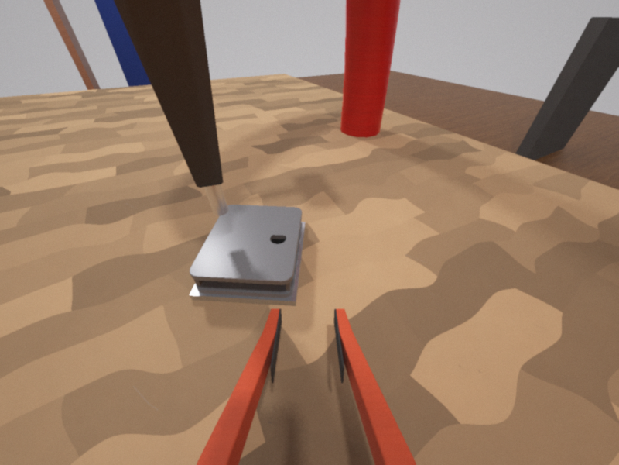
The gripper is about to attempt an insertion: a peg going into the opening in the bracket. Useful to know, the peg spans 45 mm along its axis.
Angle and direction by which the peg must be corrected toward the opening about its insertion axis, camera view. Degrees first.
23° clockwise
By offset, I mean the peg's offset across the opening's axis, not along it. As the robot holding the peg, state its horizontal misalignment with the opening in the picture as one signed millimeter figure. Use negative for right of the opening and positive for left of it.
+39.0 mm
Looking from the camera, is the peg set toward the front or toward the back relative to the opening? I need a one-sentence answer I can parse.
It is set toward the back.
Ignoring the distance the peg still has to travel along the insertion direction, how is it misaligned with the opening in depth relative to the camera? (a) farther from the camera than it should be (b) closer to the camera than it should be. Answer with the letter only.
a
